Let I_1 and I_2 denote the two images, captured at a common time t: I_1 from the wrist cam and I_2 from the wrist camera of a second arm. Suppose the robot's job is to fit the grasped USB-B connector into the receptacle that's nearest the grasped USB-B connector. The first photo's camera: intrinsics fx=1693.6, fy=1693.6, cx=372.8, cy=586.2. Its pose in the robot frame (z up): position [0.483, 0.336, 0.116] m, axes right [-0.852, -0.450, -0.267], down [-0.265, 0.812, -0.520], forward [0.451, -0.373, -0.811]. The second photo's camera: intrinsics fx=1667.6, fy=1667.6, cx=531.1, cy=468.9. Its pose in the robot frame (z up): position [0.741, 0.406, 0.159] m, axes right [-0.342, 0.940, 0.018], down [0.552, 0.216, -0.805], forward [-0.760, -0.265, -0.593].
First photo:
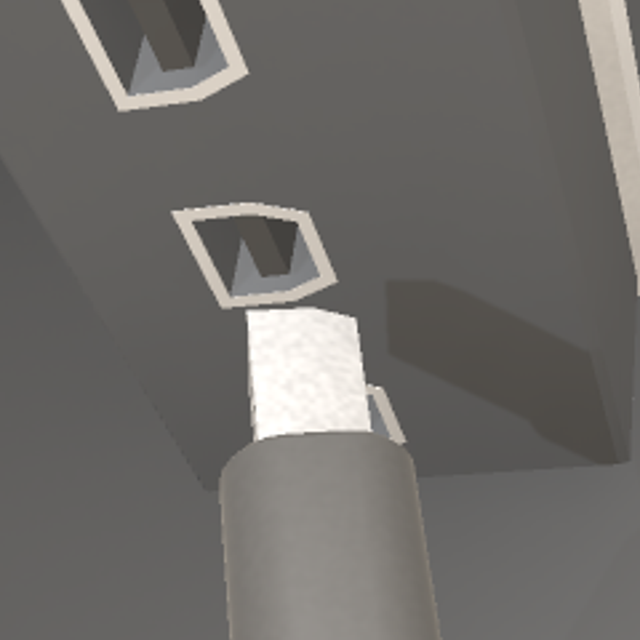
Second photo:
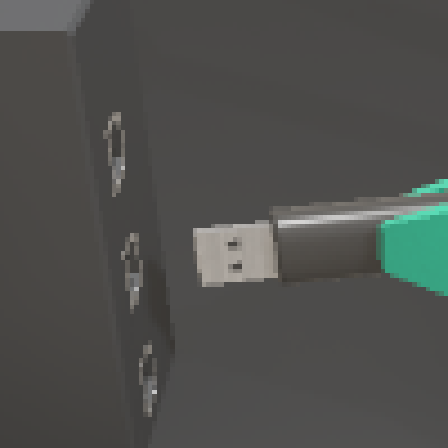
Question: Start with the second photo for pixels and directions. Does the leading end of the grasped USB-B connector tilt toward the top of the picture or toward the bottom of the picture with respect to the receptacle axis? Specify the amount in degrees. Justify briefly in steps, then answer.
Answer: Leading end at (195, 255)
20 mm back along its center line: (324, 242)
If it were straight, that would be at (325, 256)
The difference has a component of 14.8 px toward the top of the picture
At about 6.45 px/mm, that's 14.8 / 6.45 = 2.3 mm
Its back end leans asin(2.3 / 20) = 7° that way, so its leading end points toward the bottom of the picture
Final answer: Down, 7°
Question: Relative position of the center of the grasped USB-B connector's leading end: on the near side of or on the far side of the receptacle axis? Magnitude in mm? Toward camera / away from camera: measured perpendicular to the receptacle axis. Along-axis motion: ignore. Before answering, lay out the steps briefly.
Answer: The second photo: leading end at (195, 255), receptacle at (133, 268)
The first photo: leading end at (301, 346), receptacle at (259, 254)
Let g be the gap along the axis, d the offset away from the second photo's camera, and s the offset downward in the second photo
s ≈ -2.0 mm
In the second photo it looks 9.5 mm out along the axis: 0.98 g + 0.2 d = 9.5
In the first photo it looks 4.0 mm across the axis (right is positive): 1.0 d - 0.05 s = 4.0
Solving: g = 8.9 mm, d = 3.9 mm
Final answer: Far side, 3.9 mm
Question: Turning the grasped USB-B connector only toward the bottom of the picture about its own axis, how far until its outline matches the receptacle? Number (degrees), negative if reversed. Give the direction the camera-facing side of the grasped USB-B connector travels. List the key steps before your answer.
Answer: Across its leading end, its midline runs from (192, 230) to (199, 281)
Matched to the receptacle, that would run from (193, 232) to (198, 278)
So it's rolled about 18° toward the top of the picture
Final answer: +18
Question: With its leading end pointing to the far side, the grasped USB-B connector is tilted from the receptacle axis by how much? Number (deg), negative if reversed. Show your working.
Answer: If it were straight, the grasped USB-B connector would be seen about 80° from end-on
It's seen about 92° from end-on
Its back end leans 92 - 80 = 12° to the far side, so its leading end points to the near side
Final answer: -12
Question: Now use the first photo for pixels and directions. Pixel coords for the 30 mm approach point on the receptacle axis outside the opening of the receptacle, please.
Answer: (190, 613)
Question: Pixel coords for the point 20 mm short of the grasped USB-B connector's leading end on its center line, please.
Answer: (328, 585)
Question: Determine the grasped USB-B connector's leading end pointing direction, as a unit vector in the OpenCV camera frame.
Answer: [-0.11, -0.82, 0.56]
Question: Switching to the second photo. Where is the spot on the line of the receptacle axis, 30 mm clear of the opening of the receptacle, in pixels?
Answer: (330, 269)
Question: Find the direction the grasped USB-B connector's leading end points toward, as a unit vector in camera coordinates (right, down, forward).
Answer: [-0.97, 0.14, -0.21]
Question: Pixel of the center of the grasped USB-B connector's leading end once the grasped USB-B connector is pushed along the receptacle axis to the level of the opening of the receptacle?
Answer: (138, 255)
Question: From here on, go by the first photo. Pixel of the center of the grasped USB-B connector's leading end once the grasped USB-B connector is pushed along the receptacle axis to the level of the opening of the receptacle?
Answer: (318, 249)
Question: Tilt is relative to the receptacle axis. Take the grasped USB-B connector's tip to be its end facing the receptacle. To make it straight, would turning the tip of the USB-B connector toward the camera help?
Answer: Yes
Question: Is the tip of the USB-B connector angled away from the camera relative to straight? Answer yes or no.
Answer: yes
